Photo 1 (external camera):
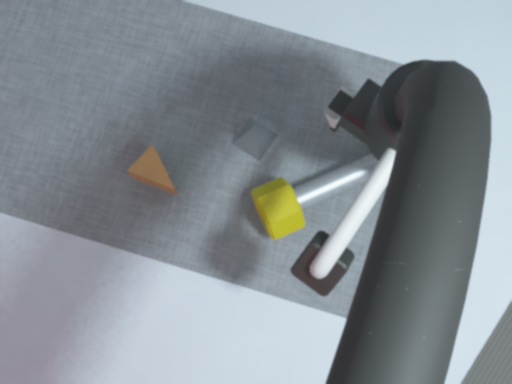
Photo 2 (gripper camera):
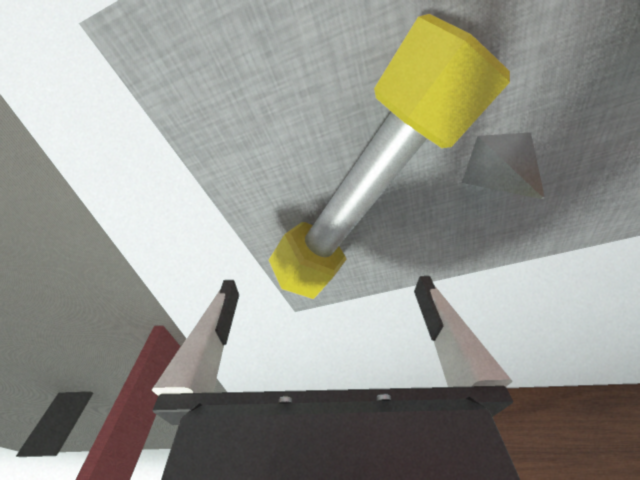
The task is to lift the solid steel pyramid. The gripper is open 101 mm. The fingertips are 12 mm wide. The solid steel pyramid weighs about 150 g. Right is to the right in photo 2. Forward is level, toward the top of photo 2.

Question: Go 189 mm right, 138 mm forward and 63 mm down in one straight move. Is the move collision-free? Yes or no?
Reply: No
